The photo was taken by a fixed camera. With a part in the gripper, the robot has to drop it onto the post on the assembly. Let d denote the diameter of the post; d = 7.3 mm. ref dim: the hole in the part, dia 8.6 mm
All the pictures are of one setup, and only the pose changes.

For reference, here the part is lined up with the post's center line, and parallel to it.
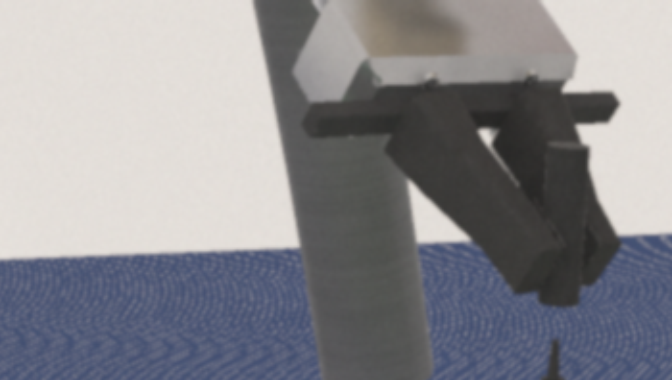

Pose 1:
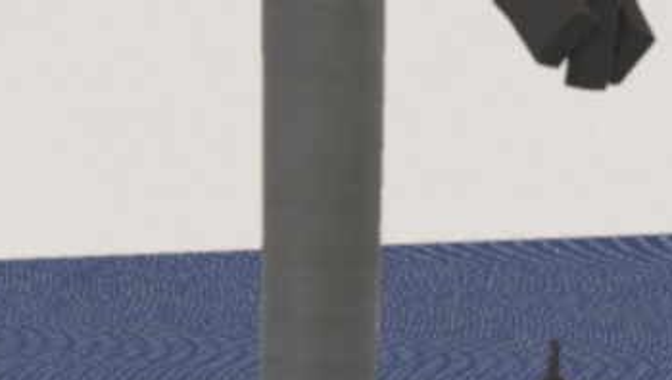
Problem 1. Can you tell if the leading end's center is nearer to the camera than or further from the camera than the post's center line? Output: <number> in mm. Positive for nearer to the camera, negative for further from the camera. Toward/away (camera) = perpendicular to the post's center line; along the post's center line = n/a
-0.9
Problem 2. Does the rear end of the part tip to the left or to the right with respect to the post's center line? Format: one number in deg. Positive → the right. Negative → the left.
3.8
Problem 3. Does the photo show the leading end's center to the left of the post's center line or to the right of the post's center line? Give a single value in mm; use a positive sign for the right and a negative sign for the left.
3.1
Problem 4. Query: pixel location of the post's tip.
(555, 339)

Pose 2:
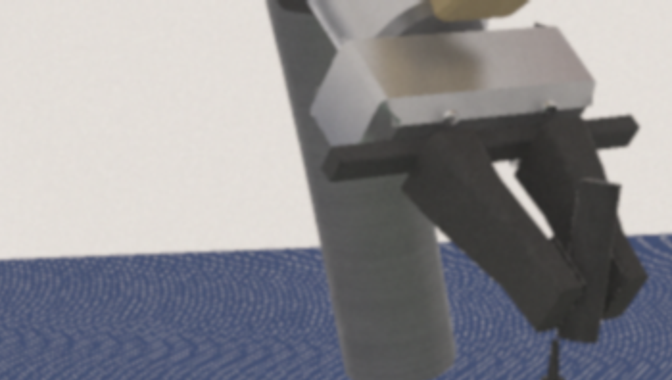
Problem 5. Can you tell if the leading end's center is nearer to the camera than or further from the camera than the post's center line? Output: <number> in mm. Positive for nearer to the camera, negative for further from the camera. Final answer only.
5.4
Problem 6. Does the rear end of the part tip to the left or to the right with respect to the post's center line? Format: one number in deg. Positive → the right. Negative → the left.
4.5
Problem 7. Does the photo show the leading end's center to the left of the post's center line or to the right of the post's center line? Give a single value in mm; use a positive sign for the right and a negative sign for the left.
5.5
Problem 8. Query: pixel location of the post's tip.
(555, 339)

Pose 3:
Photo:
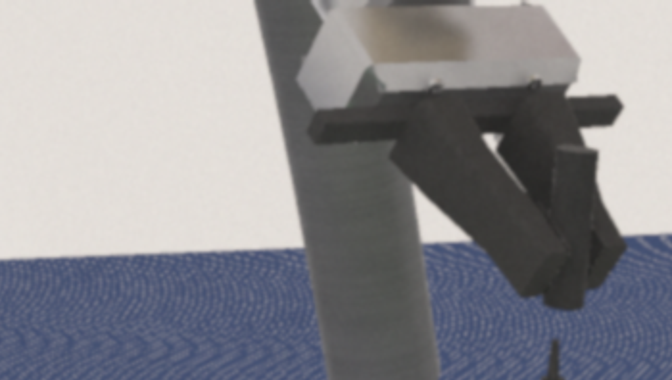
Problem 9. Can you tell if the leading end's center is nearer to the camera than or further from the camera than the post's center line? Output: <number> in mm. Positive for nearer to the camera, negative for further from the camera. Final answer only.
-1.1
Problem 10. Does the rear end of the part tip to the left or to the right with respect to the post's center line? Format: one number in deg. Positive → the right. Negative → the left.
1.5
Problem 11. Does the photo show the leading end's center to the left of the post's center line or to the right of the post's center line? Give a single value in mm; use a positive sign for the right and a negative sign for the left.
1.3
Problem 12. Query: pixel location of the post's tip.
(555, 339)
